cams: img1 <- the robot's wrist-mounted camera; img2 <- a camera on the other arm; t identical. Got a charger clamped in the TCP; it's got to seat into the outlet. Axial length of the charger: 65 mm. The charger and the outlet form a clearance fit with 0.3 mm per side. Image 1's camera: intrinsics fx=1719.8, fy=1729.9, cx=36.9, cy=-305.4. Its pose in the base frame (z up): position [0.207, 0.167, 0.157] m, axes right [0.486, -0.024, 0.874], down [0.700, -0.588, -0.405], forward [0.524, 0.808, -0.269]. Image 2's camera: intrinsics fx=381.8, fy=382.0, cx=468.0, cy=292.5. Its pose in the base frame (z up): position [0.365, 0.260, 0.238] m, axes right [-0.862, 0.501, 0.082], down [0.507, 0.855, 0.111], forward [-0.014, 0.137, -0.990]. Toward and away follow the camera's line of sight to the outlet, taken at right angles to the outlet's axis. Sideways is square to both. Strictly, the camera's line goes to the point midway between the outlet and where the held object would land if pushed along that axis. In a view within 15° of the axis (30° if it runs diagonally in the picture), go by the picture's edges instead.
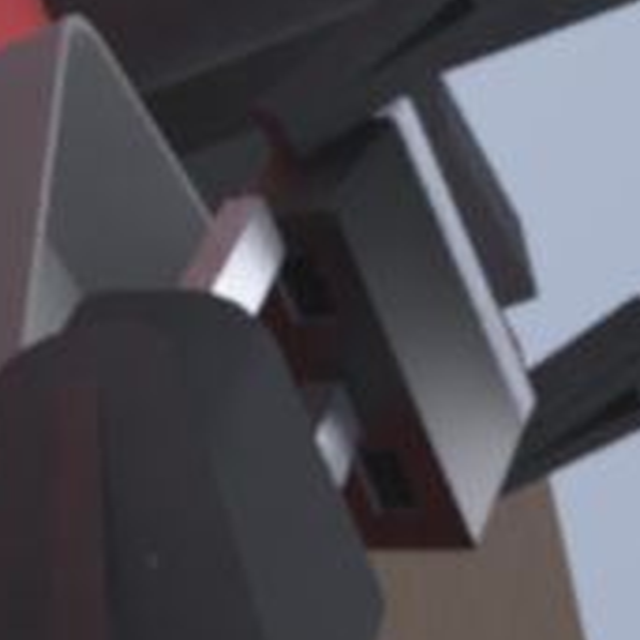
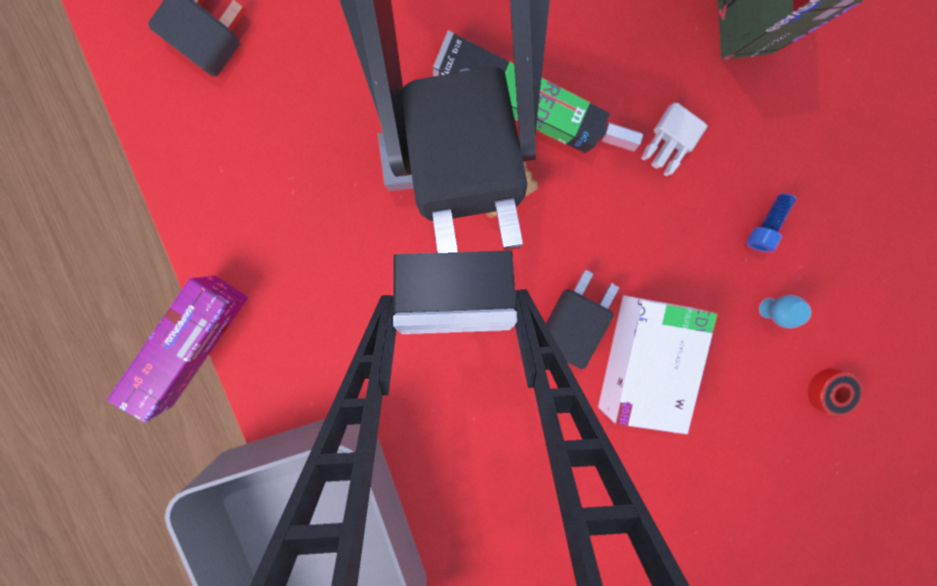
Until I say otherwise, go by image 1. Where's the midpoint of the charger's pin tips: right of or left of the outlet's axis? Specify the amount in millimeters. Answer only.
Left, 7.4 mm

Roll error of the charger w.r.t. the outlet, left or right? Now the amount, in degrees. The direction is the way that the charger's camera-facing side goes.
Right, 5°

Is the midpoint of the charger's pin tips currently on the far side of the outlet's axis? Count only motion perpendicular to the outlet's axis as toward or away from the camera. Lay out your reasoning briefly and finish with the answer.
Image 1: tip at [296, 314], outlet at [345, 386]
Image 2: tip at [481, 253], outlet at [453, 258]
Let g be the gap along the axis, d the offset away from image 1's camera, and s the offset to the right in image 1
s ≈ -7.4 mm
In image 1 it looks -3.2 mm out along the axis: 0.69 g + 0.73 d + 0.02 s = -3.2
In image 2 it looks 1.4 mm out along the axis: 0.95 g - 0.22 d + 0.2 s = 1.4
Solving: g = 1.7 mm, d = -5.8 mm
So: No

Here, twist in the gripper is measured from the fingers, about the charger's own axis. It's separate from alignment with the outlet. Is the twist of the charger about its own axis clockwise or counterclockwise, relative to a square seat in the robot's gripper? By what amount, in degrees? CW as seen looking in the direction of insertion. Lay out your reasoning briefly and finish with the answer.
Across its tip, its midline runs from [278, 314] to [314, 313]
Square in the fingers, that would run from [278, 312] to [315, 315]
So it's rolled about 6° counterclockwise
So: Counterclockwise, 6°

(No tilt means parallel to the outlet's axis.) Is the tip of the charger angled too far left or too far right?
Too far left

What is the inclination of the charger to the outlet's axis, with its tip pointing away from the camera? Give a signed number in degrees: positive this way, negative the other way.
-4

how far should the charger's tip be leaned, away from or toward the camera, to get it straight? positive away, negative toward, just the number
+4°
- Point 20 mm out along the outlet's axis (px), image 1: [270, 523]
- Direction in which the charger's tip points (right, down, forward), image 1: [0.44, -0.39, 0.81]
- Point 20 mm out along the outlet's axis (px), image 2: [451, 203]
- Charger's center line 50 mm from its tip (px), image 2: [459, 124]
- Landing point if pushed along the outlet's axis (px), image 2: [481, 258]
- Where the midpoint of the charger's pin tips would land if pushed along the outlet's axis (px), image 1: [302, 304]
